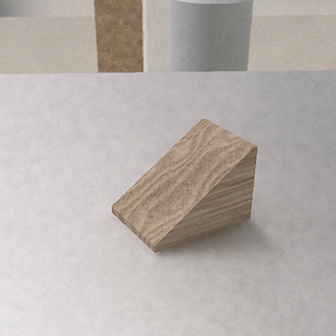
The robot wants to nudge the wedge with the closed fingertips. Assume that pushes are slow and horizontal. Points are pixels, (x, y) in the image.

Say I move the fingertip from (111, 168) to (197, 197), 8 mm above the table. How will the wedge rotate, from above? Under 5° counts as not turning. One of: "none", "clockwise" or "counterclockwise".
counterclockwise
